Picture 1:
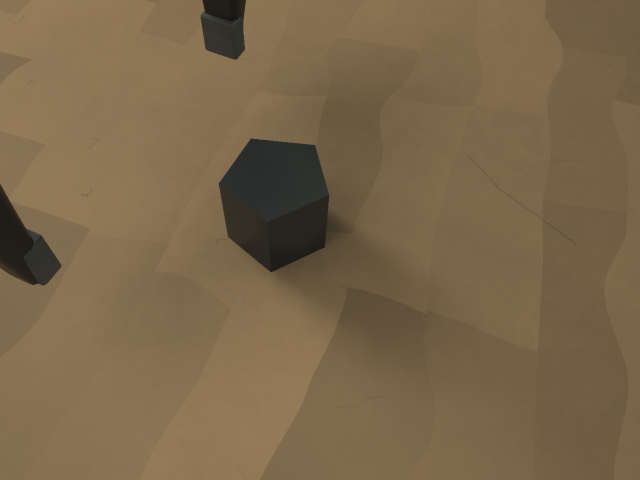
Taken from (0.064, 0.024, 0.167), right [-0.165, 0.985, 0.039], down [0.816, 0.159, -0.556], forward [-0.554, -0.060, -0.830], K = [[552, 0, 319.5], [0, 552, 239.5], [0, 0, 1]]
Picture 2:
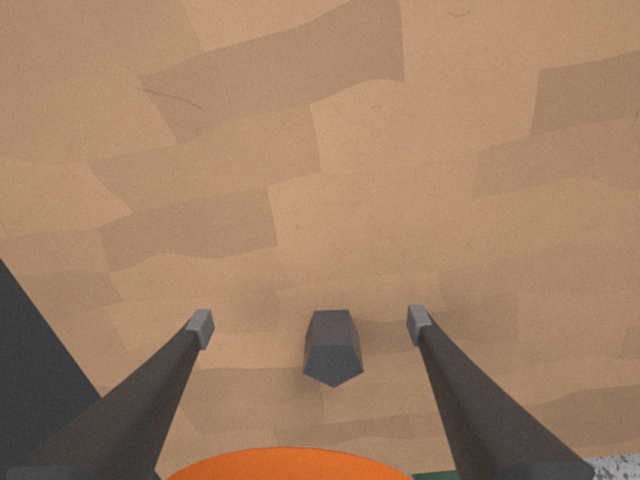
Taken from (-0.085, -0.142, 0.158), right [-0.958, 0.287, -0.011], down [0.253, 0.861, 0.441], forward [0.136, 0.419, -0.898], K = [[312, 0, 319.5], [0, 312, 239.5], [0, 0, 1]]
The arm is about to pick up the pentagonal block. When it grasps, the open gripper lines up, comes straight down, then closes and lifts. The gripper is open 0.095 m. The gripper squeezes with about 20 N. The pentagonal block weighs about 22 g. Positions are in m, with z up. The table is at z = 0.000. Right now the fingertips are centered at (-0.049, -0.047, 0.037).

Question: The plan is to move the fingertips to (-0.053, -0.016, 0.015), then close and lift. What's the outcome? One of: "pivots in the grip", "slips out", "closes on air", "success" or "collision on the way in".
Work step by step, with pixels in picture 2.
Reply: Open fingertips: (252, 331) and (412, 328)
Their height above the table: 0.015 m
Way in: clear.
The fingers overlap it by 0.015 m from their tips.
Width at the pads: 0.026 m
Once gripped, the pads press on it about 20° from head-on.
Weight: about 22 g
Center of mass: (332, 345), 0.013 m horizontally from the middle of where it's gripped
The pads can hold that.
Answer: success

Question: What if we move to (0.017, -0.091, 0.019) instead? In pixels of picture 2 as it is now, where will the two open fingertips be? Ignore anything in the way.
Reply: (68, 258) and (252, 253)

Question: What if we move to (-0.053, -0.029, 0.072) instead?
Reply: (212, 406) and (443, 403)
